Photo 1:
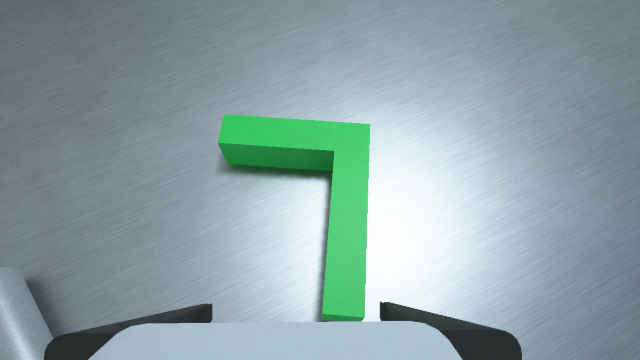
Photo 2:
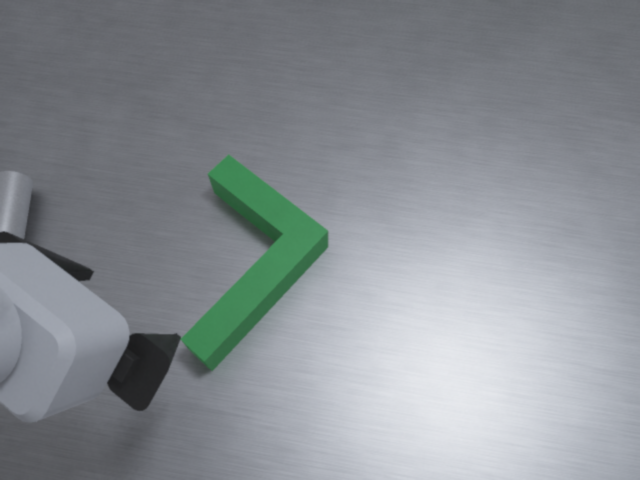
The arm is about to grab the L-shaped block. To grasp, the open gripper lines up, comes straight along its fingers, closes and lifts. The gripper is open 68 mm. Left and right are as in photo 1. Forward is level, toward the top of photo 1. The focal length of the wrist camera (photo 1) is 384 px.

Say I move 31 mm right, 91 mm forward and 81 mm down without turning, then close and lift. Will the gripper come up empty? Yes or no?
No
